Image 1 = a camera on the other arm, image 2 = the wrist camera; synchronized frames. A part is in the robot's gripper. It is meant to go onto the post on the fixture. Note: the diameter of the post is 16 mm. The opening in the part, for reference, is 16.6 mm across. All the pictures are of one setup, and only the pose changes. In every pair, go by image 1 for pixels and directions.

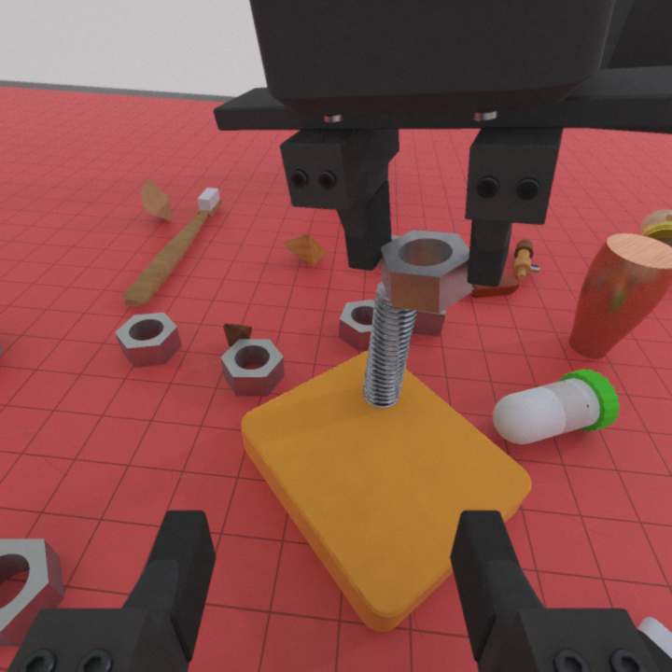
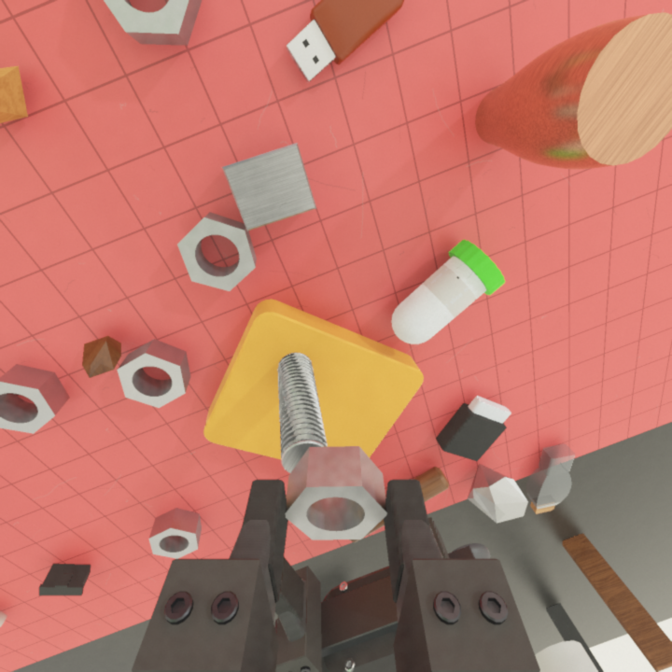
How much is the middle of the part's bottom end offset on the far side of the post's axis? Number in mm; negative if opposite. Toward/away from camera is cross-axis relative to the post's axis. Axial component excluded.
-4
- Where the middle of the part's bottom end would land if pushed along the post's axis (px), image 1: (422, 299)

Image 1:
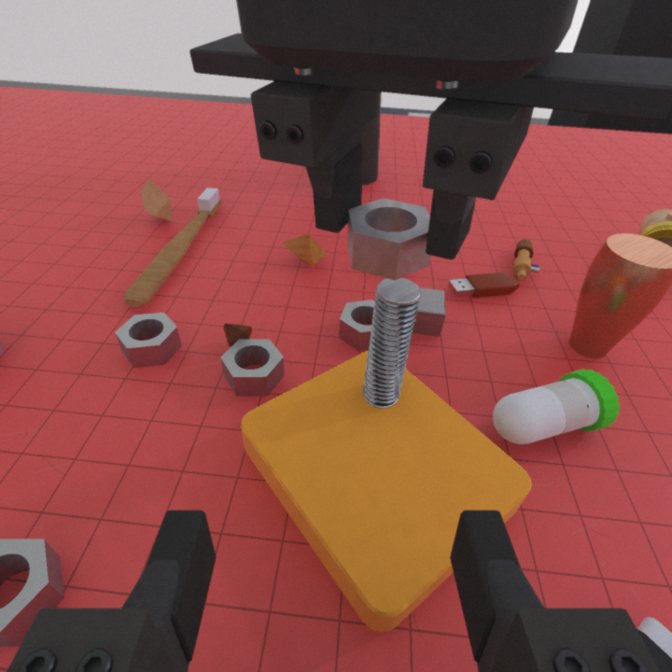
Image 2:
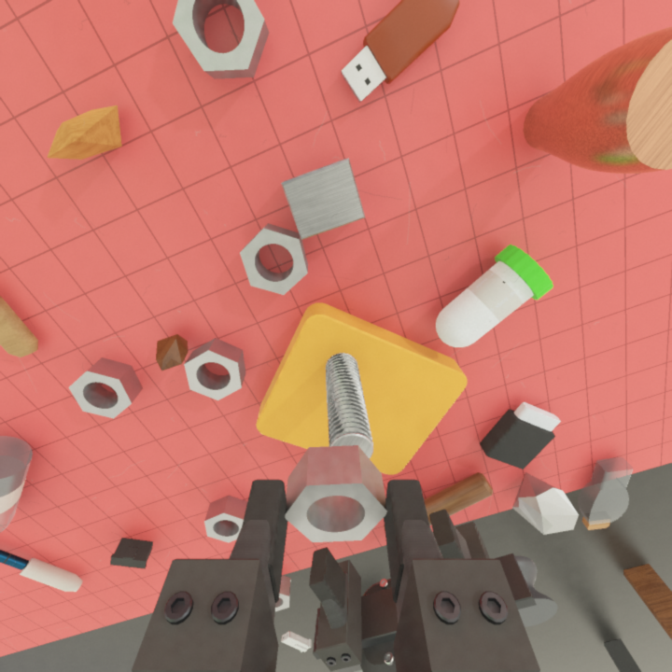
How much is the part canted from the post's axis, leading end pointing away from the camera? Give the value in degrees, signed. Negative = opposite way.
2
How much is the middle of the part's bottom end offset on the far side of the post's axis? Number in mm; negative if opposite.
3
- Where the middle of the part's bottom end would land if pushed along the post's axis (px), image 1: (383, 282)

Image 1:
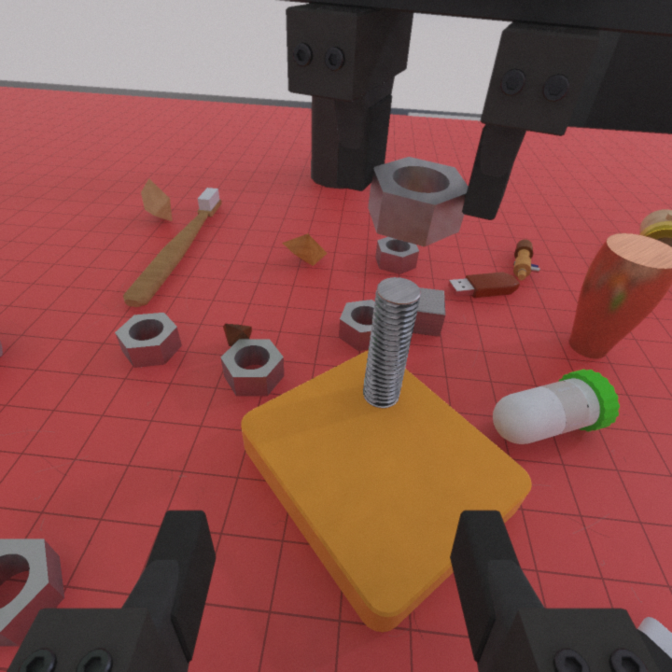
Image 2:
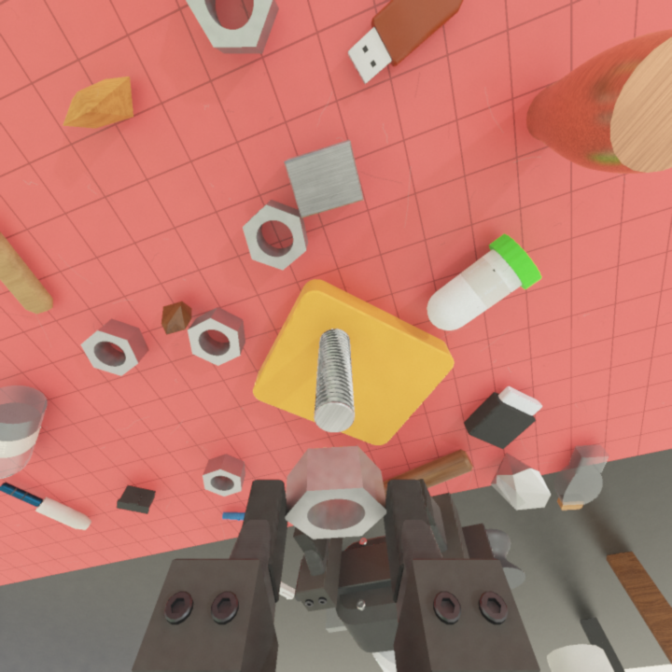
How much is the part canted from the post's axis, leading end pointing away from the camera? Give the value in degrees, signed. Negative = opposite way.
4
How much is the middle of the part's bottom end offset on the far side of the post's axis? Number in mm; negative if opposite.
2
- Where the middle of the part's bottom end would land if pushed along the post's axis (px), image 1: (400, 286)

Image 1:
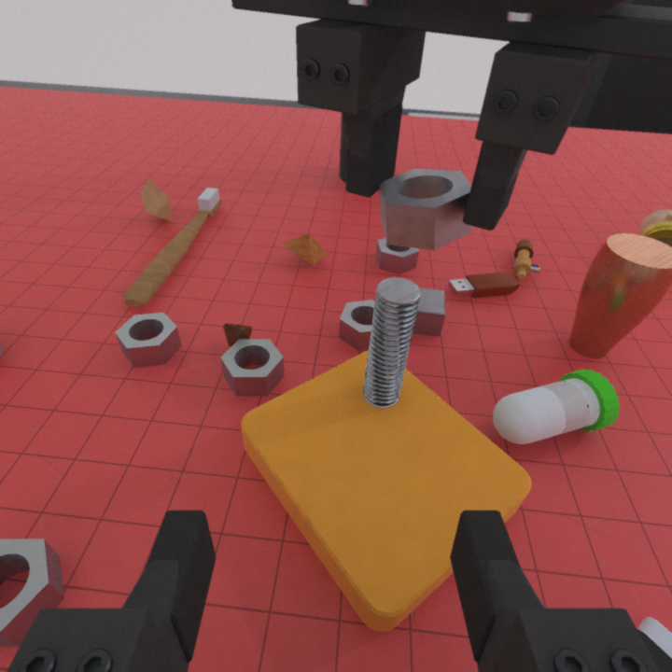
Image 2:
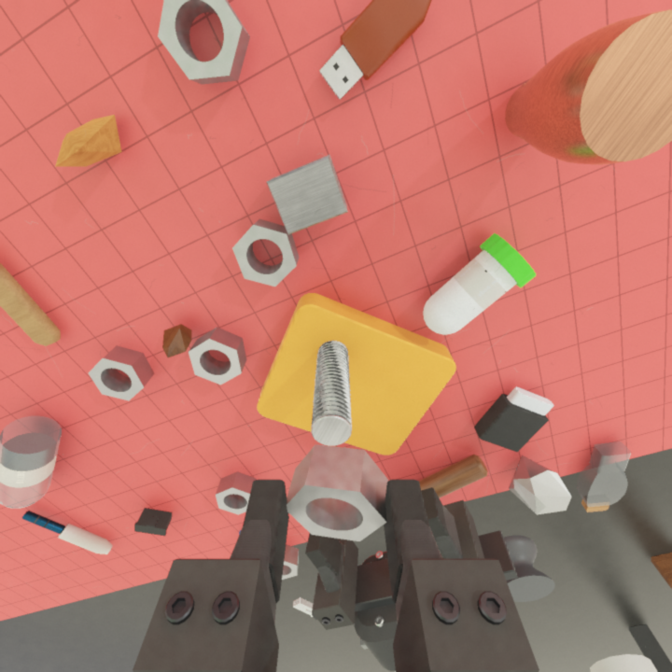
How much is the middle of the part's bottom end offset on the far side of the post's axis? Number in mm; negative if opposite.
4
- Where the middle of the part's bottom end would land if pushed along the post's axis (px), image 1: (412, 285)

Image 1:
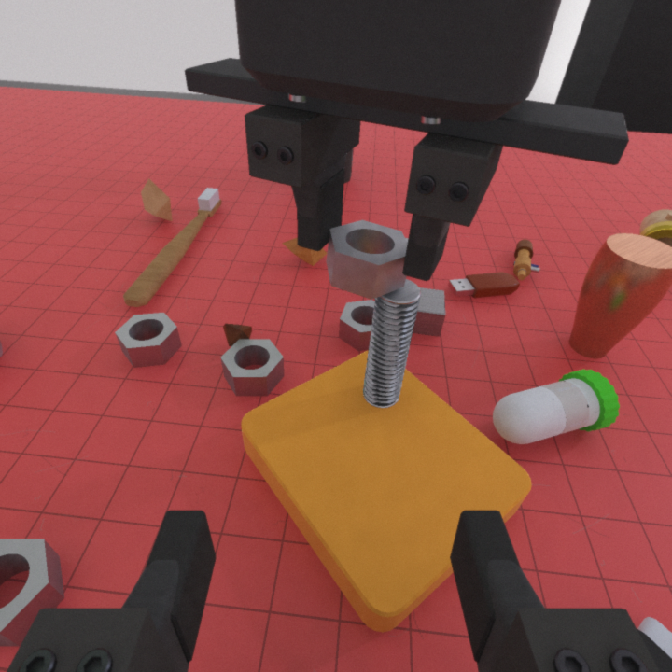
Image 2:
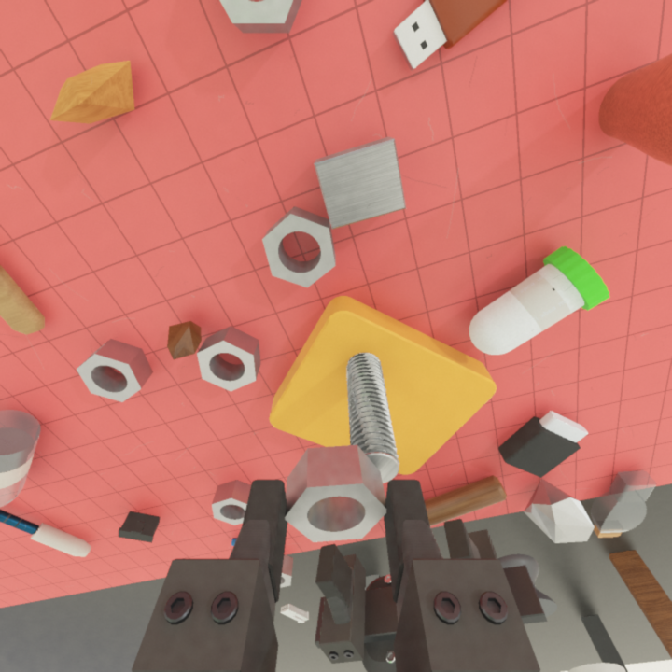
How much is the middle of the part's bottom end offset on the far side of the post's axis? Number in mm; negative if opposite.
4
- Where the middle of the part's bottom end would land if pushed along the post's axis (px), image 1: (363, 278)

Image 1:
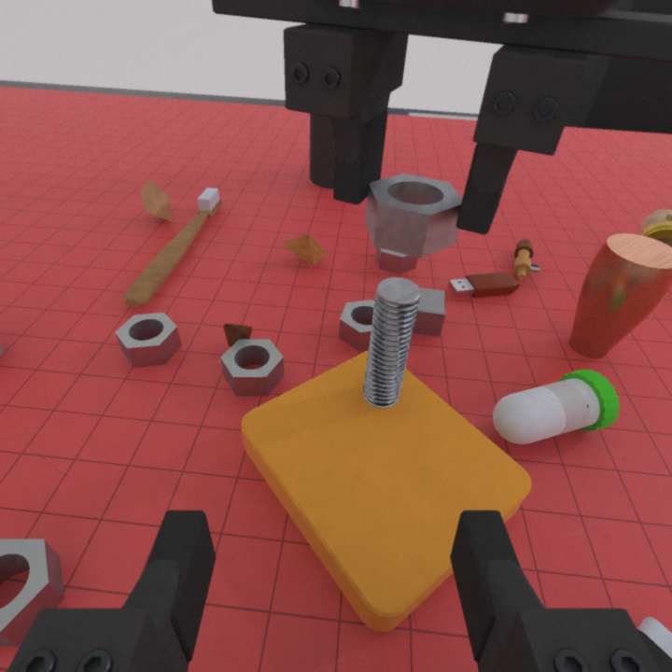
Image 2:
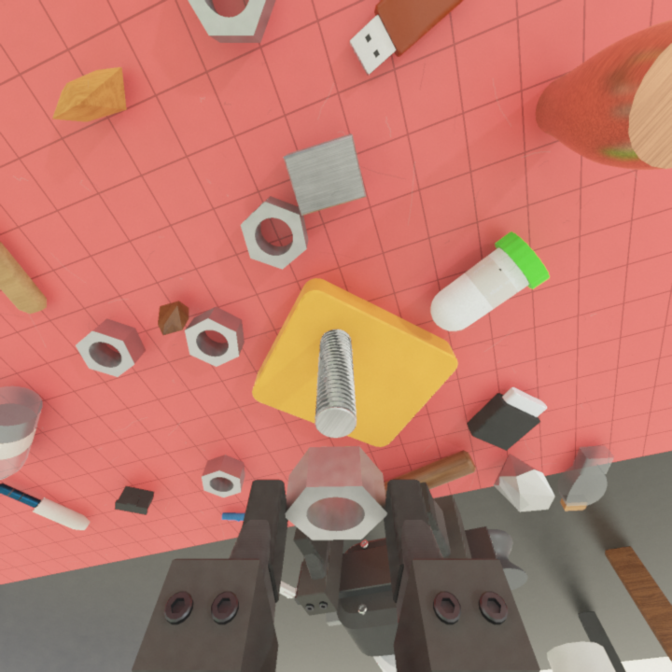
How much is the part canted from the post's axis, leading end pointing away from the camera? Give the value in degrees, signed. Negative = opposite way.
0
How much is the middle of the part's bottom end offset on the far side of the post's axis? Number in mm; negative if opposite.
0
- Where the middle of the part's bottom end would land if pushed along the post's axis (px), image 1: (398, 289)
